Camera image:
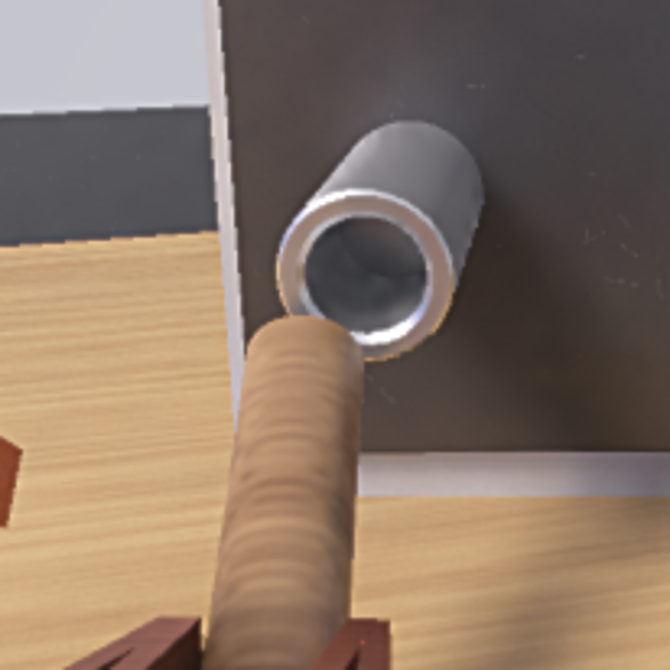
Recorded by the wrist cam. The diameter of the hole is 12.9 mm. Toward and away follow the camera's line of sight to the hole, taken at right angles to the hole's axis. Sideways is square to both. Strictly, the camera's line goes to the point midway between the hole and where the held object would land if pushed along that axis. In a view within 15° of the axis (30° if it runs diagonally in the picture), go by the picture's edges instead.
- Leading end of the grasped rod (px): (305, 360)
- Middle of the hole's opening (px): (364, 277)
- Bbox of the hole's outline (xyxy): [303, 217, 426, 335]
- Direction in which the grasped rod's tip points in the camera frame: [-0.10, -0.63, 0.77]
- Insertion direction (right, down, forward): [-0.01, -0.30, 0.95]
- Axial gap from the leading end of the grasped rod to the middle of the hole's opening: 2.4 mm
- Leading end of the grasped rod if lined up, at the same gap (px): (361, 283)
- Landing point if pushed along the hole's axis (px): (309, 353)

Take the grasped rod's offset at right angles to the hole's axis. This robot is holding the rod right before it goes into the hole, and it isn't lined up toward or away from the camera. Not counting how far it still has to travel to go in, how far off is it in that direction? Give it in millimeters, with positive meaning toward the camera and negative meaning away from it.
-10.4 mm

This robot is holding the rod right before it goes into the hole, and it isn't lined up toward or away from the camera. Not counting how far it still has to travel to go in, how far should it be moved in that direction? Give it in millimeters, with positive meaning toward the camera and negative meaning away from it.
+10.4 mm

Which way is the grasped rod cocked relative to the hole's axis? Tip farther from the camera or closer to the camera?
Closer

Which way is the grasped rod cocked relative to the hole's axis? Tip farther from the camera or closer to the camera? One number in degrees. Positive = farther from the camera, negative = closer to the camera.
-17
